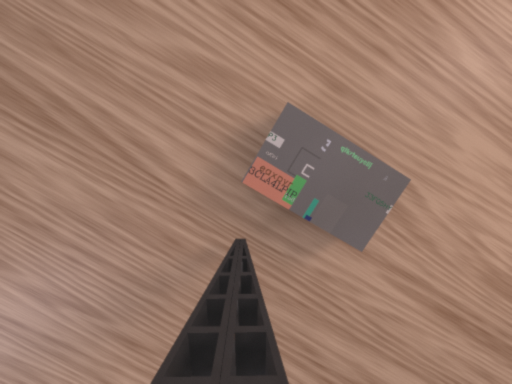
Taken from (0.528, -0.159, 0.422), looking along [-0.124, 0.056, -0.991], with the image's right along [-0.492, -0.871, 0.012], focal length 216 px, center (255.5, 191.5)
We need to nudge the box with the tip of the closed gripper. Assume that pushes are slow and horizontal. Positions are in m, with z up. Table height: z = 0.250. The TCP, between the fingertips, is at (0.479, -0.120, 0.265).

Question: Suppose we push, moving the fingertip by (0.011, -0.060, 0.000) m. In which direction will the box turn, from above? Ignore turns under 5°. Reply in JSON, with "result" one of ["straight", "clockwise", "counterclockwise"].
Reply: {"result": "straight"}
